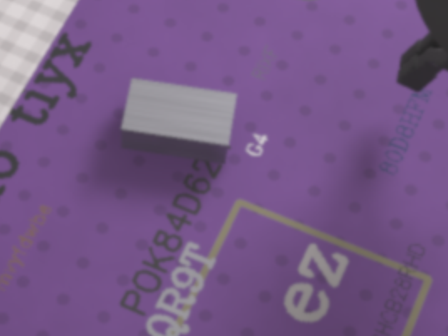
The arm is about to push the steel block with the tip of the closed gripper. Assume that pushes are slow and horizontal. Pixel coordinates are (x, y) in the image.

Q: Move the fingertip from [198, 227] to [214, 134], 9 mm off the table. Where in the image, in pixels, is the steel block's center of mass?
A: [178, 121]

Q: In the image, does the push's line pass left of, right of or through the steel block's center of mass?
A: Right of it

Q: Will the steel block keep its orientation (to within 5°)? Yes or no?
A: No
